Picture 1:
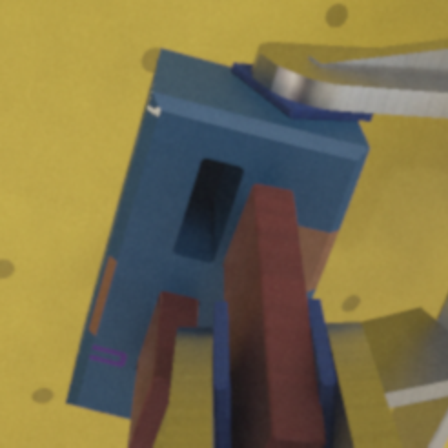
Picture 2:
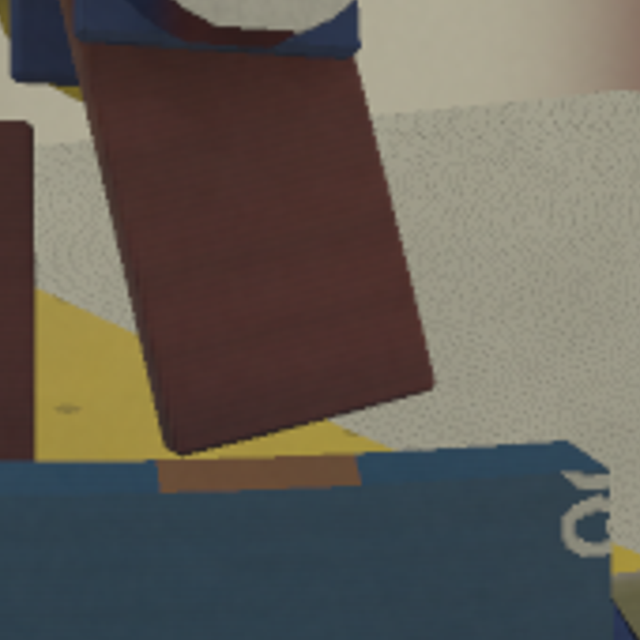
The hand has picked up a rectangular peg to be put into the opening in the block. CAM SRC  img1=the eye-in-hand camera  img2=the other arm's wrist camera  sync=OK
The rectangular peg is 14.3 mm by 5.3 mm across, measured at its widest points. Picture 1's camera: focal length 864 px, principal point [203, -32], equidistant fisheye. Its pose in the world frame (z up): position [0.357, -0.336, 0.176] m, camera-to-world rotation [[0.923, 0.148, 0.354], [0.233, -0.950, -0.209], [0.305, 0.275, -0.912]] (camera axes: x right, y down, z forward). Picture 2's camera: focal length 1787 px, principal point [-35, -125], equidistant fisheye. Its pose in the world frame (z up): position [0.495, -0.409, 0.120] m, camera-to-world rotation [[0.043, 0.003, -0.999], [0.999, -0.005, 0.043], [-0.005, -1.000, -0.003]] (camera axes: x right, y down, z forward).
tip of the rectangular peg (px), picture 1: [257, 227]
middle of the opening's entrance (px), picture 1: [207, 212]
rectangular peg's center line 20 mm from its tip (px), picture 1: [266, 346]
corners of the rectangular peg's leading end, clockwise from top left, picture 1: [253, 181], [294, 189], [260, 269], [222, 263]
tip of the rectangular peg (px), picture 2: [300, 422]
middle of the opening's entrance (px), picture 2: [273, 457]
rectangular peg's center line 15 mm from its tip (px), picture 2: [235, 151]
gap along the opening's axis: 2 mm
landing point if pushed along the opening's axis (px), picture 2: [301, 455]
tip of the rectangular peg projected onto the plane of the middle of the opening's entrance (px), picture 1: [256, 221]
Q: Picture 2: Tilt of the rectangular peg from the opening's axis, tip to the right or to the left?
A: right
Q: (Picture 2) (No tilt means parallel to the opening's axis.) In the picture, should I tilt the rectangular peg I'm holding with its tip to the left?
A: Yes
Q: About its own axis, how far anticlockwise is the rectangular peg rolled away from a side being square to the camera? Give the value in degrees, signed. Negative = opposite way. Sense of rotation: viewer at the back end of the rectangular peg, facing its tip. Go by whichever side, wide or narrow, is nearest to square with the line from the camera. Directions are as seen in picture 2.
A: +11
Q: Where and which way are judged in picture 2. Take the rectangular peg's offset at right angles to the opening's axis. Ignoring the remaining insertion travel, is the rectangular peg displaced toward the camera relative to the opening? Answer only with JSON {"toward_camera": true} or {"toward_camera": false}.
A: {"toward_camera": true}
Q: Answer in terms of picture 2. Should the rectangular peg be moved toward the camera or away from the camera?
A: away from the camera
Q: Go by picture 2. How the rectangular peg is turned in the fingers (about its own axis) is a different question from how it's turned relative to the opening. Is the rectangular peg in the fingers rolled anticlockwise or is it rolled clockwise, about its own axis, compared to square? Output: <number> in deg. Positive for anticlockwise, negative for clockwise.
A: -16
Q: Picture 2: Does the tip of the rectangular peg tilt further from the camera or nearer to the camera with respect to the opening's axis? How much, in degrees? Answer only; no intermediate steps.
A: 6° further
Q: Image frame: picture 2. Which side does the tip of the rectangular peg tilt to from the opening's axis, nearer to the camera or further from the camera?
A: further
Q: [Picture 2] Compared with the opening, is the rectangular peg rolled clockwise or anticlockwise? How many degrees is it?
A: 1° anticlockwise
